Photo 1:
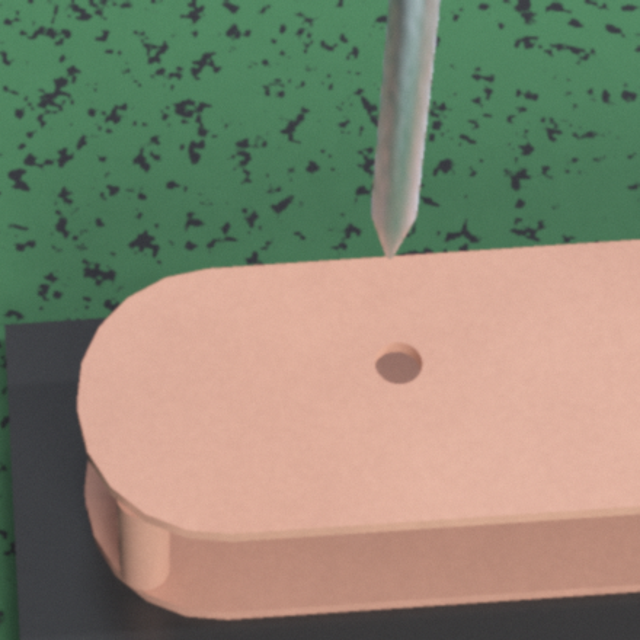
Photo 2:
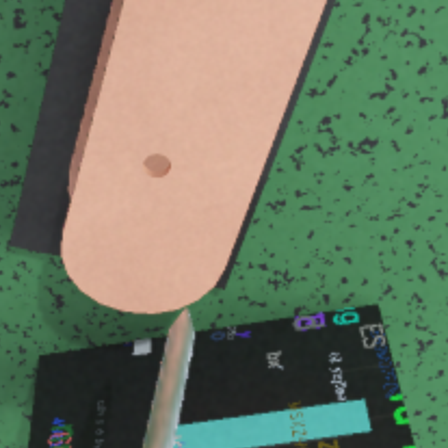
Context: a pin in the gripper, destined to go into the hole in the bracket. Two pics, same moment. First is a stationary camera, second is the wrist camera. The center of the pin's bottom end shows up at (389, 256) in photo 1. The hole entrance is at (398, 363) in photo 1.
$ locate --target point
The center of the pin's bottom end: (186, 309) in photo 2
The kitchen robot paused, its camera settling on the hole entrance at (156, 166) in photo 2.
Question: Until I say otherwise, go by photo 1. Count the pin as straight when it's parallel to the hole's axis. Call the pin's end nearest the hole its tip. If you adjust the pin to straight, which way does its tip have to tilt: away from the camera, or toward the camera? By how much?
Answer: Away from the camera, 9 degrees

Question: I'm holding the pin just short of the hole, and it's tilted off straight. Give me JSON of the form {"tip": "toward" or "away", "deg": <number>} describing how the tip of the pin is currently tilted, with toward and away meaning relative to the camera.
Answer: {"tip": "toward", "deg": 9}

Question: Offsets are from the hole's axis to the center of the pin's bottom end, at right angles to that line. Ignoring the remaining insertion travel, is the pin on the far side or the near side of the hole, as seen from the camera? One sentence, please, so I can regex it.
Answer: It is on the near side.

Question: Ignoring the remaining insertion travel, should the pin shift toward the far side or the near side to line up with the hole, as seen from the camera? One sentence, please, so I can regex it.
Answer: It should shift toward the far side.

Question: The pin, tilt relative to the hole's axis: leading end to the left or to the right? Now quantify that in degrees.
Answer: 3° right
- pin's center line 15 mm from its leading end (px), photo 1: (401, 128)
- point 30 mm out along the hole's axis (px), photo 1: (433, 189)
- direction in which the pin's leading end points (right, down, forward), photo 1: [0.04, 0.55, 0.83]
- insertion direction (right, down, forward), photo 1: [0.03, 0.41, 0.91]
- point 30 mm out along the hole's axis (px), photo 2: (157, 285)
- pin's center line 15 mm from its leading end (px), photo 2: (171, 380)
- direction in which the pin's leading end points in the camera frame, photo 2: [0.16, -0.56, 0.81]
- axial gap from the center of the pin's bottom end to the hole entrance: 28.8 mm
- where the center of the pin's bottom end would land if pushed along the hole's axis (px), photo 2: (182, 193)
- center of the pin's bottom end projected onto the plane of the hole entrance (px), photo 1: (361, 416)

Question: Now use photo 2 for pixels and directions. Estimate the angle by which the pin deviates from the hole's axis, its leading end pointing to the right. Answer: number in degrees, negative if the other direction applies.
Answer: 9
